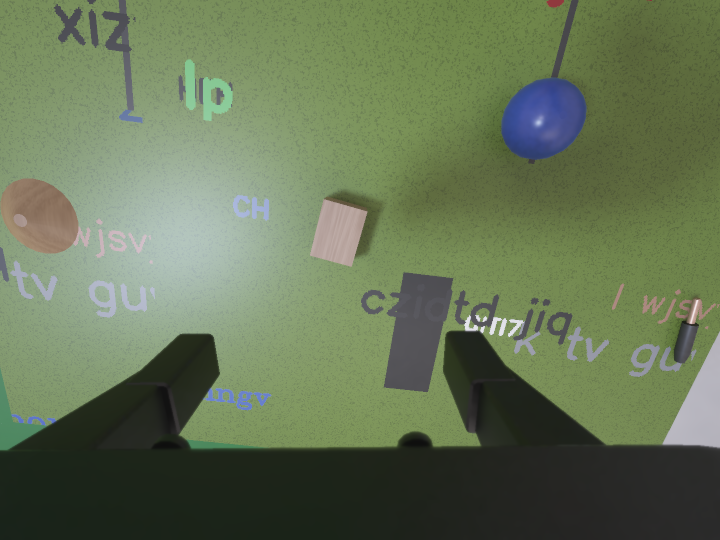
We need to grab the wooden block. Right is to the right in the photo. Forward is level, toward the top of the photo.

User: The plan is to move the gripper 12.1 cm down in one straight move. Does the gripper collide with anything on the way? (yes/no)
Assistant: yes
